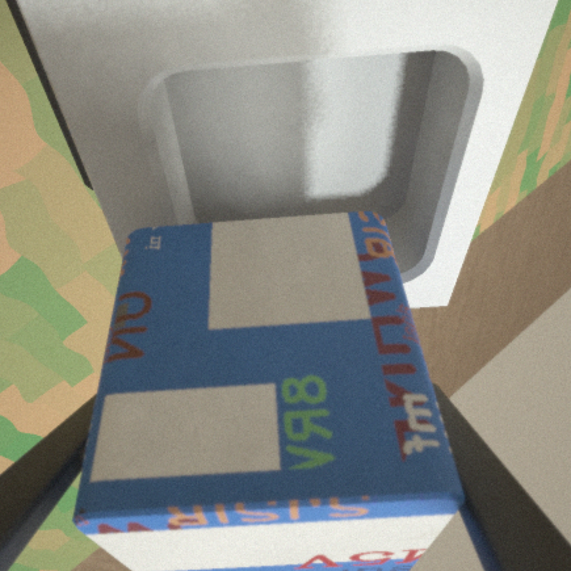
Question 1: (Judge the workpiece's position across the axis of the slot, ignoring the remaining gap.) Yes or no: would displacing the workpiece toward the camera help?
Yes
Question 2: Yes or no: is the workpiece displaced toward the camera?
No
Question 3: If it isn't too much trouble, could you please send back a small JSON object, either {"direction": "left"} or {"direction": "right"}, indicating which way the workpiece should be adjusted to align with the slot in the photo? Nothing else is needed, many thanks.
{"direction": "right"}
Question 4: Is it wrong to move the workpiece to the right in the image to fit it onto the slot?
No
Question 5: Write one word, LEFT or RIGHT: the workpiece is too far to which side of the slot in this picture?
LEFT
